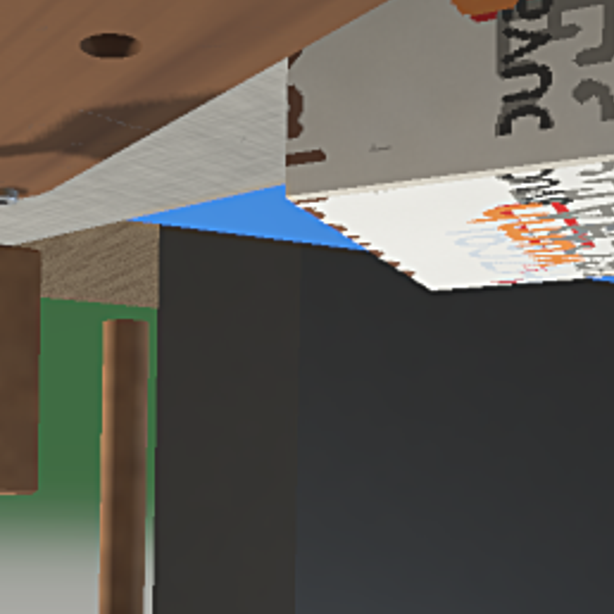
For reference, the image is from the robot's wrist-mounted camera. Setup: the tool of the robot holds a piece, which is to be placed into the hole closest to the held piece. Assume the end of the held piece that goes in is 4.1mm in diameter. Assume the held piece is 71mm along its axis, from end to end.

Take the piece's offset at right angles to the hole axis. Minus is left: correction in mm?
-1.8 mm
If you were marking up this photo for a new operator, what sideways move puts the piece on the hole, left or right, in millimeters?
Left, 1.8 mm
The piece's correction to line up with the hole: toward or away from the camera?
Toward
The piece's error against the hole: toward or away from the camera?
Away
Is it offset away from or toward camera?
Away
